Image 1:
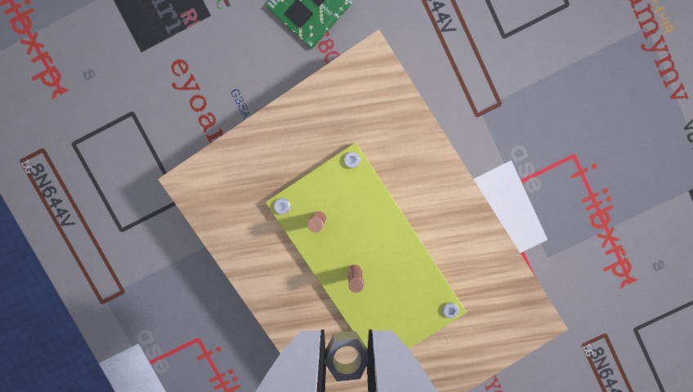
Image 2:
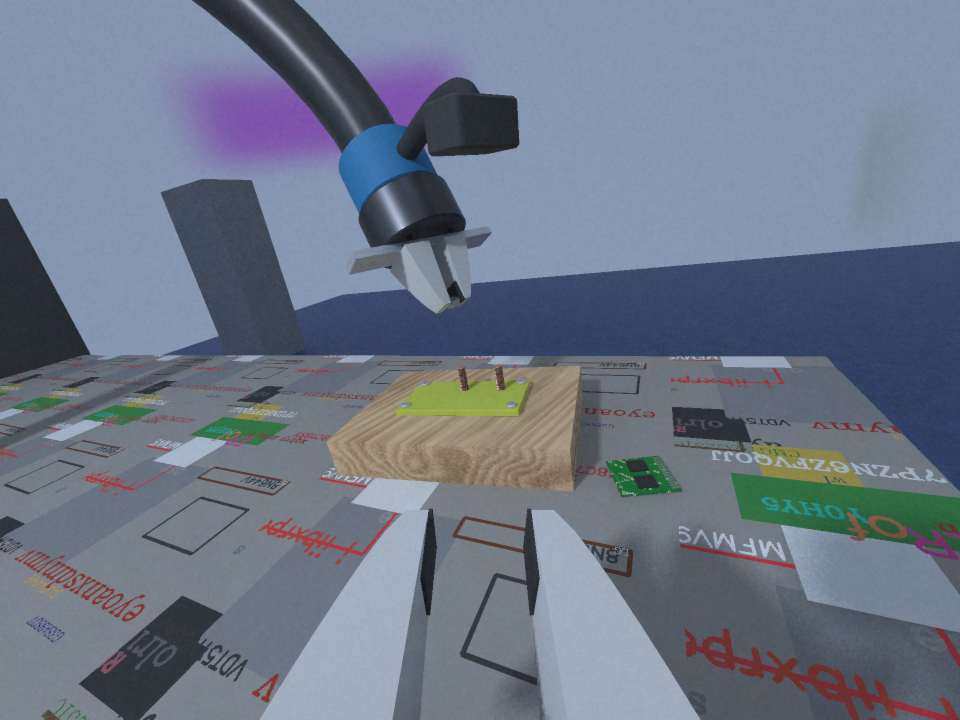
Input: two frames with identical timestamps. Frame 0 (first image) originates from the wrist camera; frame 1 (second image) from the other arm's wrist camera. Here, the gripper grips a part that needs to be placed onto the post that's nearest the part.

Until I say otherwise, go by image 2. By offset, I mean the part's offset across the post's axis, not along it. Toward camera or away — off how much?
3.4 mm away from the camera.

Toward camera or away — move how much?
3.4 mm toward the camera.

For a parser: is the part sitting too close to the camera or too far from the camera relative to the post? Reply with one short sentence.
It is too far from the camera.

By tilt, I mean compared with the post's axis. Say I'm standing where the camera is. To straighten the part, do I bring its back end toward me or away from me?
Away

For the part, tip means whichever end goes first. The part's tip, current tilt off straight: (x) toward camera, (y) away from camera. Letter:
y

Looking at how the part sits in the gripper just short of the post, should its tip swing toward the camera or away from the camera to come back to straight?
Its tip should swing 6° toward the camera.

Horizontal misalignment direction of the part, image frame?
right
